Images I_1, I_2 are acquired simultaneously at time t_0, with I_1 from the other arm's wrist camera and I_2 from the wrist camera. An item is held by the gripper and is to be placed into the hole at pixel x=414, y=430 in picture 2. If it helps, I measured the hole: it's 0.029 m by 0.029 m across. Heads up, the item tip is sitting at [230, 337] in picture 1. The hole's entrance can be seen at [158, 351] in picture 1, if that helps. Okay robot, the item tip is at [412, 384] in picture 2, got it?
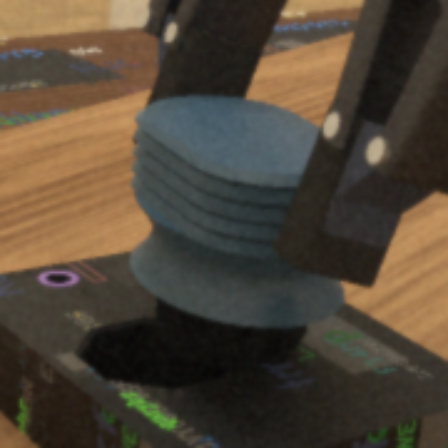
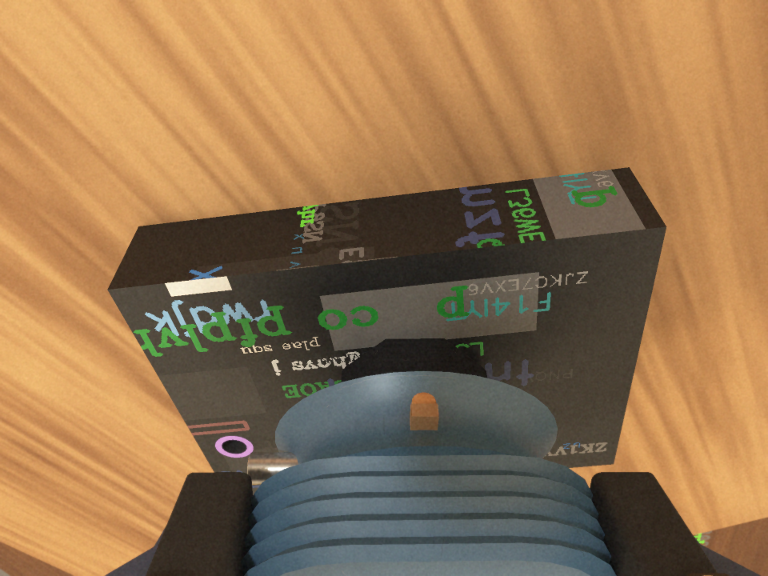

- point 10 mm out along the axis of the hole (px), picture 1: [162, 304]
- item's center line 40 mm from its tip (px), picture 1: [246, 149]
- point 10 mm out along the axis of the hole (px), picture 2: [416, 470]
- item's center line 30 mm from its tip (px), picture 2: [421, 523]
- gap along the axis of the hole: 0.2 mm
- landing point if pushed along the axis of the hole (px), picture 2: [412, 383]
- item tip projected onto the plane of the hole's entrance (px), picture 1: [230, 338]

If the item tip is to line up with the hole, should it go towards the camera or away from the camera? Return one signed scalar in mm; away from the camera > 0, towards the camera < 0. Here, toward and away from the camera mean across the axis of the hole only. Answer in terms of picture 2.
16.3

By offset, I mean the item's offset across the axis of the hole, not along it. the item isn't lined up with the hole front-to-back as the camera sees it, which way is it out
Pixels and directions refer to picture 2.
forward, toward the camera
